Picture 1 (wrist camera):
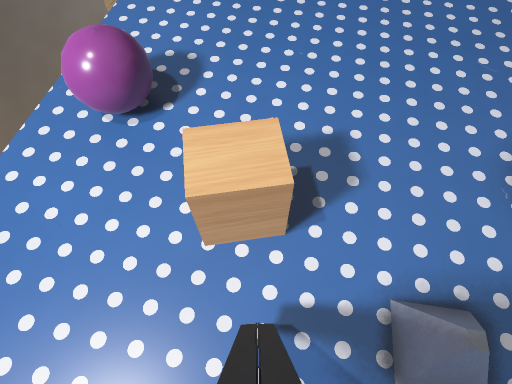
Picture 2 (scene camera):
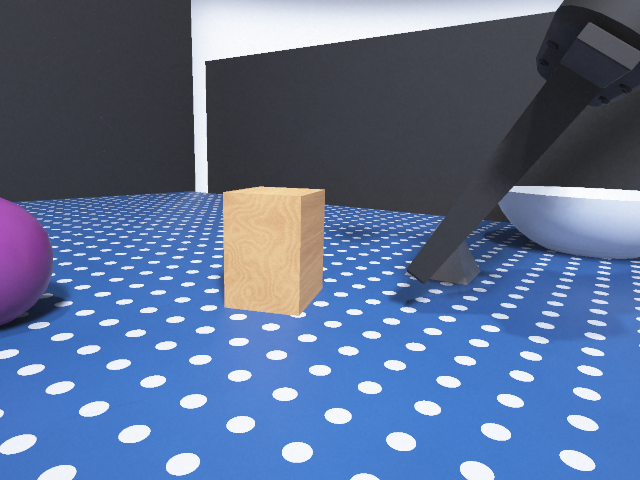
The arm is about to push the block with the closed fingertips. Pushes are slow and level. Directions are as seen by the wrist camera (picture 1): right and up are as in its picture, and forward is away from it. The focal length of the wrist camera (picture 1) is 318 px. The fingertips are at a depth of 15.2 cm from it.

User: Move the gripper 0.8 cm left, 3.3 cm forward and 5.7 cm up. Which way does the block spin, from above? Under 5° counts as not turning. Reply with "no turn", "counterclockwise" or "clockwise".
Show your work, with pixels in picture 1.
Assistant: The push goes from (257, 334) to (243, 211).
In picture 1, it goes mostly up.
The center of mass is at (238, 186). Projected to the push's height, it's at (239, 195).
The push's line passes through the center of mass.
Pushing up, through the center of mass, slides it with almost no turn.
Answer: no turn
